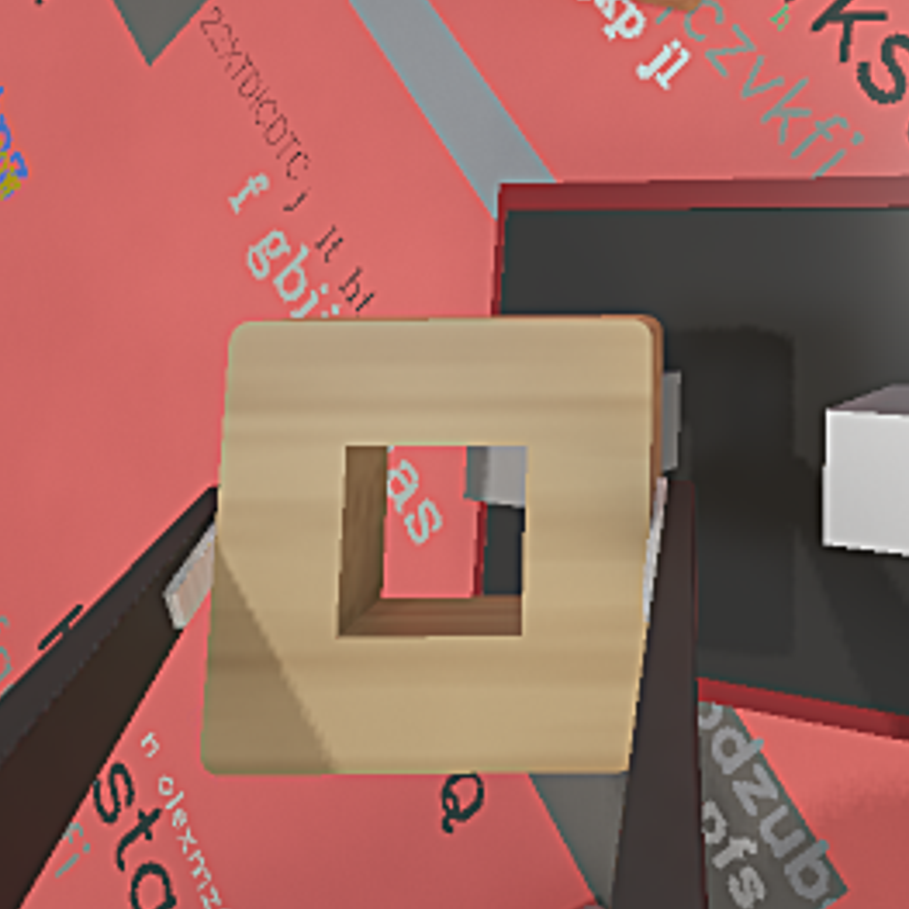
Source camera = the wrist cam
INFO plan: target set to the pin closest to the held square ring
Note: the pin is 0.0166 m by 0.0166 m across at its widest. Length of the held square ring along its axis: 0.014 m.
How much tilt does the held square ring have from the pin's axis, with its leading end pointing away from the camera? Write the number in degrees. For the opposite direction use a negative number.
21
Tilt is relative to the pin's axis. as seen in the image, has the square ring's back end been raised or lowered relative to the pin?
it's been lowered.
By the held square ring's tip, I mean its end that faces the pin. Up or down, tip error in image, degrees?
Up 7°
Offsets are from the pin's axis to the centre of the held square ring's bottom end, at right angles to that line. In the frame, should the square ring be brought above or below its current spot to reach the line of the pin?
Above
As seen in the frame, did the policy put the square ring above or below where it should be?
Below
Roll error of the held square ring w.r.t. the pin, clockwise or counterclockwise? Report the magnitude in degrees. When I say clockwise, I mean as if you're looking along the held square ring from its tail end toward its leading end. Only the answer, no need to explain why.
Counterclockwise, 1°
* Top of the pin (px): [513, 446]
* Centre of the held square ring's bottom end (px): [468, 511]
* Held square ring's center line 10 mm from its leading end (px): [443, 531]
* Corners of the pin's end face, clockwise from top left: [471, 384], [565, 391], [559, 511], [463, 499]
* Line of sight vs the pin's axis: 36°
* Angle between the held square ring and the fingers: 30°
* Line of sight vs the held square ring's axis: 20°
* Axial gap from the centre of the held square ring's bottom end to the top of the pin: 1.09 cm
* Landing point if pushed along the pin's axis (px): [516, 495]
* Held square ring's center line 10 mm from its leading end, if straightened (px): [416, 528]
